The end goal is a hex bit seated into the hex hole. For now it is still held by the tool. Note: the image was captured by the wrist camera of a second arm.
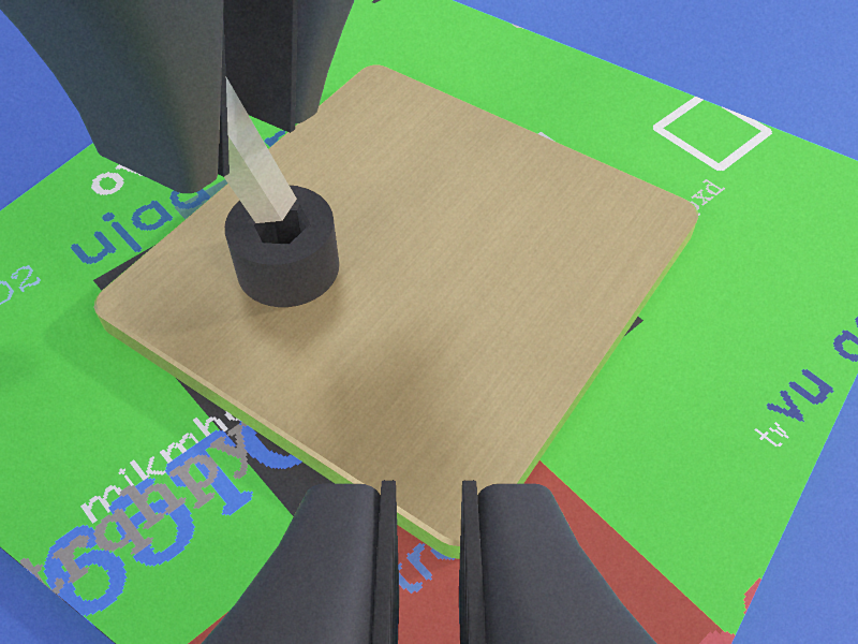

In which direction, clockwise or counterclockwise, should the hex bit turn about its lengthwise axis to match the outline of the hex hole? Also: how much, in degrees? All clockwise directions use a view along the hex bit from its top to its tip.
Clockwise, 5 degrees
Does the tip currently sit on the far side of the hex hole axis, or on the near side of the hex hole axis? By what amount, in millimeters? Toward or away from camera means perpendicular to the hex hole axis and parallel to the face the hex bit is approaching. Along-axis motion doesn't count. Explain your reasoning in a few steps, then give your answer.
Tip at (271, 203), hex hole at (279, 223)
Gap along the axis ≈ 7.9 mm
Pushed straight in, it lands at (278, 236)
Its miss has a component of 12.8 px to the near side
Scale that way ≈ 4.34 px/mm
Offset = 12.8 / 4.34 = 2.9 mm
Answer: Near side, 2.9 mm
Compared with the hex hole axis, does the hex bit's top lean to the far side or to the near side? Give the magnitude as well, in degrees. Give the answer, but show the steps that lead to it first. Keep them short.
Tip at (271, 203)
10 mm back along its center line: (249, 168)
If it were straight, that would be at (261, 156)
The difference has a component of 8.4 px to the near side
At about 4.56 px/mm, that's 8.4 / 4.56 = 1.8 mm
Its top leans asin(1.8 / 10) = 10° that way, so its tip points to the far side
Answer: Near side, 10 degrees
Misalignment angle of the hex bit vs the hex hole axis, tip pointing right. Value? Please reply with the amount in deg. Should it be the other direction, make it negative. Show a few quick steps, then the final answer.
Tip at (271, 203)
10 mm back along its center line: (249, 168)
If it were straight, that would be at (261, 156)
The difference has a component of 14.3 px left
At about 6.76 px/mm, that's 14.3 / 6.76 = 2.1 mm
Its top leans asin(2.1 / 10) = 12° that way, so its tip points right
Answer: 12
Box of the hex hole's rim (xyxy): [254, 206, 304, 241]
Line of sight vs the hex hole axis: 44 degrees
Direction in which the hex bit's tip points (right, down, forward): [0.16, 0.39, 0.91]
